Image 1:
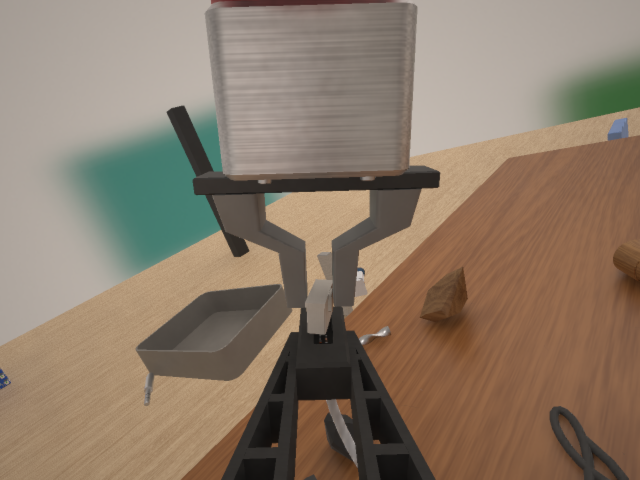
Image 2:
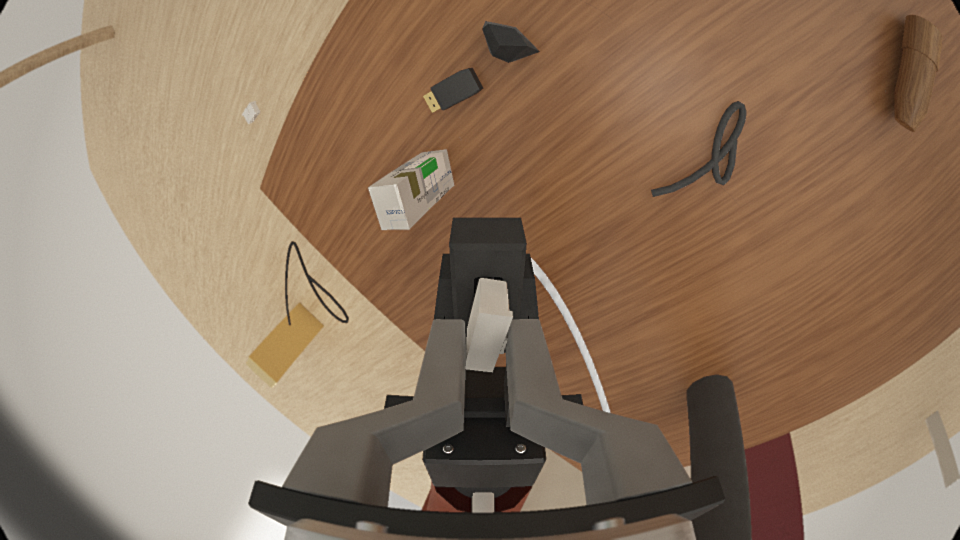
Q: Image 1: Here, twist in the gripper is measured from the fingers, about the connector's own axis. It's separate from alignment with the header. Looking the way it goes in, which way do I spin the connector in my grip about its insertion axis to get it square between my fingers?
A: Counterclockwise
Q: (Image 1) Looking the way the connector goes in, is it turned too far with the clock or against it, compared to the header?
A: With it
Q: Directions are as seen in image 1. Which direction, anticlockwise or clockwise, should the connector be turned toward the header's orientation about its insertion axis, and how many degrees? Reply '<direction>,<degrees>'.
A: anticlockwise,11.1
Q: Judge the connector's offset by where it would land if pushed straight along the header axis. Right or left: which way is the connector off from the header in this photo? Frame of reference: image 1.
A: It's off to the left.
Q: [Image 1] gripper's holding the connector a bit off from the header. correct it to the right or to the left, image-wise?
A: to the right
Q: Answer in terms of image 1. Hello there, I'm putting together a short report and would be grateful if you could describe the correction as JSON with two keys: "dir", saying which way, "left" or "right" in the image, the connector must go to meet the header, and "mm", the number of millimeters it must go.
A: {"dir": "right", "mm": 1}
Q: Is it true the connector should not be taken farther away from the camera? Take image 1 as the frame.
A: Yes
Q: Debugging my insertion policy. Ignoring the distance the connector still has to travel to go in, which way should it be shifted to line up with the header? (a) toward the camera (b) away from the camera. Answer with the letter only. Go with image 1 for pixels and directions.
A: a
